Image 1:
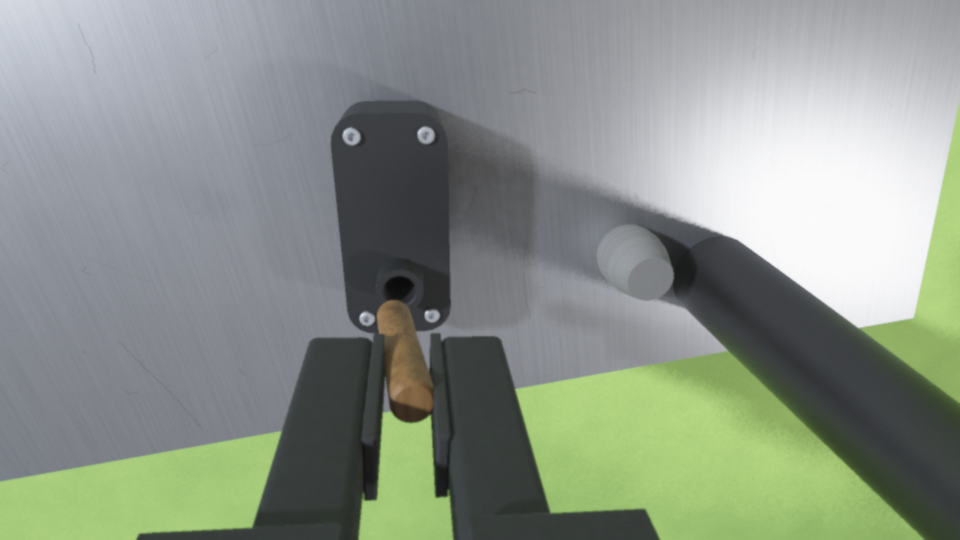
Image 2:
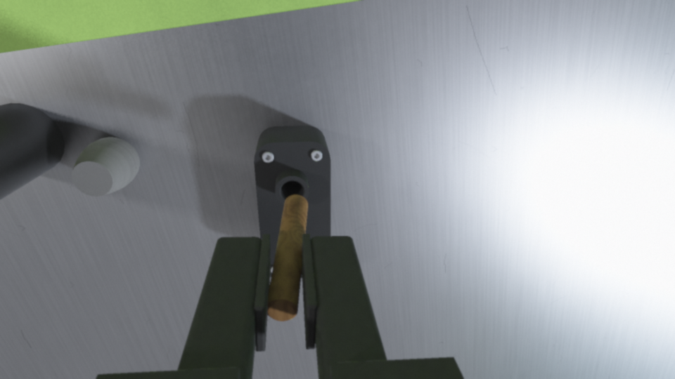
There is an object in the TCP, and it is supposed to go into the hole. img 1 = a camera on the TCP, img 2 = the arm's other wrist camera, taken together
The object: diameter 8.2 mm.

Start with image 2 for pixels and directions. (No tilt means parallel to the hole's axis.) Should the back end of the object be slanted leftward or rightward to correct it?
It should be slanted rightward.
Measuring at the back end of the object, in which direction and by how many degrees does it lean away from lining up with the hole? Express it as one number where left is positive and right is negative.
+5.9°
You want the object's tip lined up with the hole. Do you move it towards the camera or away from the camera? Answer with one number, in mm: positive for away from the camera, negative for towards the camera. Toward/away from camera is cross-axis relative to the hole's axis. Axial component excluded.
0.8
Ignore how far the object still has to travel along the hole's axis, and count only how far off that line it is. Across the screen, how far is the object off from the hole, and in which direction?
1.4 mm to the right
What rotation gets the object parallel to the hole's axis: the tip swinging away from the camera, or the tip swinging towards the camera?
Away
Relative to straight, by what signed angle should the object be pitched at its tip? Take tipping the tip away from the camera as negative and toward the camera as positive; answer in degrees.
-9.4°
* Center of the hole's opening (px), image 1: (399, 291)
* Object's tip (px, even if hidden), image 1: (393, 315)
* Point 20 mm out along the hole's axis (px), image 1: (398, 328)
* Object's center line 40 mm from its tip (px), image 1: (409, 384)
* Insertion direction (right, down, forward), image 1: [-0.11, -0.40, 0.91]
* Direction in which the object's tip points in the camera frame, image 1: [-0.21, -0.24, 0.95]
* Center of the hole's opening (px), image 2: (292, 191)
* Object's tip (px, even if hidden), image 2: (296, 203)
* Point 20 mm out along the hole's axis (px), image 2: (292, 216)
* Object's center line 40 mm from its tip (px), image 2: (284, 289)
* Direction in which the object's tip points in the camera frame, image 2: [-0.01, -0.55, 0.84]
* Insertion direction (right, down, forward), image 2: [-0.11, -0.40, 0.91]
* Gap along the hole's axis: 11.9 mm
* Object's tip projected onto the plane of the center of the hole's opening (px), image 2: (295, 189)
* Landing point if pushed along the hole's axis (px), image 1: (394, 294)
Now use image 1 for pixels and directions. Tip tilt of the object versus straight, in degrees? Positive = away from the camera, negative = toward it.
+9.9°
